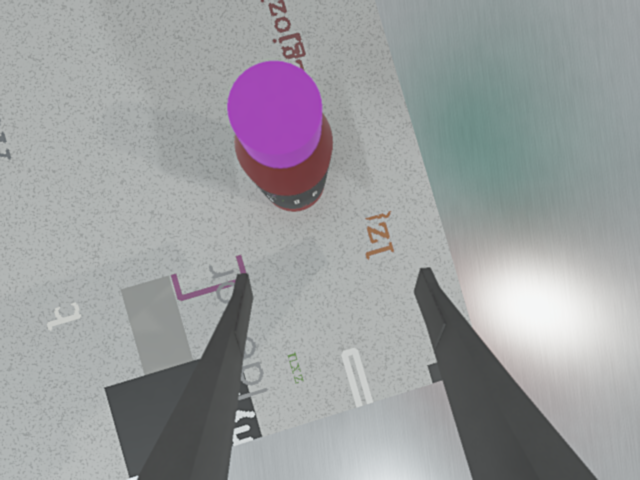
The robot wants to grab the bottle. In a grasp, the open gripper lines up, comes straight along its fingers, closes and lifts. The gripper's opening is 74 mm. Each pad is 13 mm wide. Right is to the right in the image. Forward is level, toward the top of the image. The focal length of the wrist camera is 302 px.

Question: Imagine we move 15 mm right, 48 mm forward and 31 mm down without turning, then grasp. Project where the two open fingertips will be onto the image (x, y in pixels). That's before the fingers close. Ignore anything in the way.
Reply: (291, 190) and (423, 187)

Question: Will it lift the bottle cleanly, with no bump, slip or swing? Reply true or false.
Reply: false

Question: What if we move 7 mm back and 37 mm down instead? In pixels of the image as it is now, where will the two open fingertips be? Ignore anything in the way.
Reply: (264, 289) and (393, 285)

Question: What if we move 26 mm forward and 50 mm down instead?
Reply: (267, 232) and (387, 228)
